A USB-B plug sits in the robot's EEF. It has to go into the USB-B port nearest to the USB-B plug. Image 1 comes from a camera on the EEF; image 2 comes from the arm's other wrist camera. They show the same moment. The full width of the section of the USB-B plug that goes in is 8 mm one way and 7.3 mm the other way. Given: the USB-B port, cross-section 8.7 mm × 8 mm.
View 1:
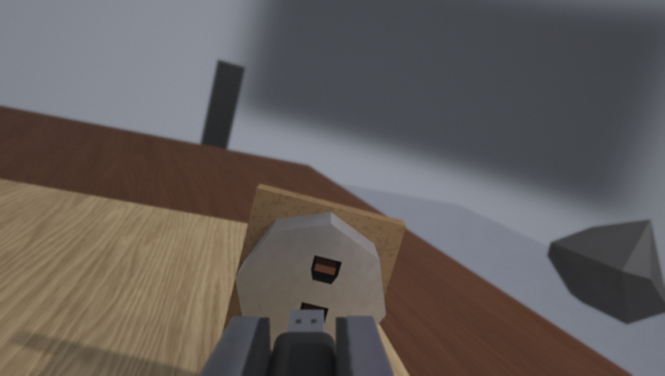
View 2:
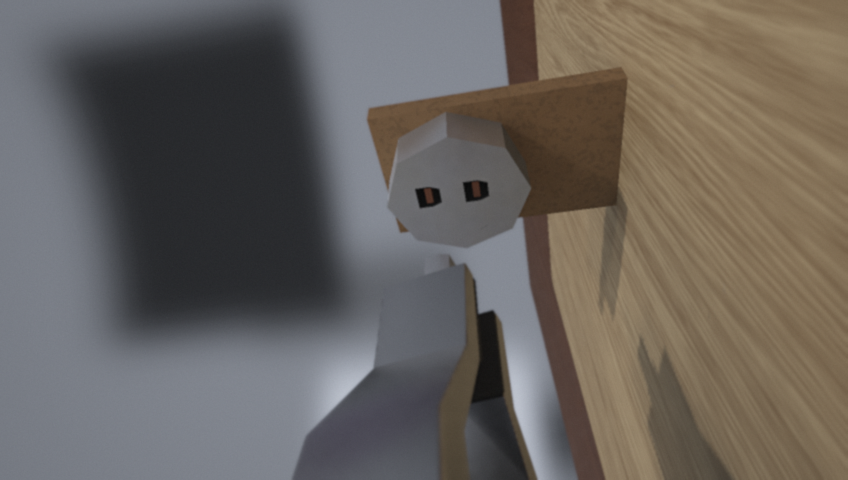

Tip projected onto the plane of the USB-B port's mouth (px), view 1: [311, 277]
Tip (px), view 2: [441, 262]

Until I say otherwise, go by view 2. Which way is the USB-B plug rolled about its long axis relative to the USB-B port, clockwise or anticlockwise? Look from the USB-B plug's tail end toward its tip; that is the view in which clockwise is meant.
Anticlockwise

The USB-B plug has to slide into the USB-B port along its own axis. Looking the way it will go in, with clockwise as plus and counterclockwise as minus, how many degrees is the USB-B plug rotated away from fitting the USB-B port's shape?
-15°

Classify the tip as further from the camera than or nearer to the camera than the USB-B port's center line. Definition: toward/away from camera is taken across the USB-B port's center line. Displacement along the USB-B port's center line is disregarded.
Further

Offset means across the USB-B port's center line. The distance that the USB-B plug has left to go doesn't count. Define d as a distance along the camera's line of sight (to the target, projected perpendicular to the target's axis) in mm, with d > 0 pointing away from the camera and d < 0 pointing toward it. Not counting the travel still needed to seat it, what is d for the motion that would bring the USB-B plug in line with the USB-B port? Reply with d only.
-3
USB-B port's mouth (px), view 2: [428, 197]
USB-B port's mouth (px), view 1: [325, 270]
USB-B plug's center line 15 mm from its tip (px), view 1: [304, 360]
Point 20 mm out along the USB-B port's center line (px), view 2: [428, 238]
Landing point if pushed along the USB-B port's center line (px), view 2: [440, 203]
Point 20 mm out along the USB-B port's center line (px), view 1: [324, 300]
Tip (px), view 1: [307, 323]

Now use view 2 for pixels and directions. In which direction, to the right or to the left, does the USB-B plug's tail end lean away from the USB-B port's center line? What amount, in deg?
0°
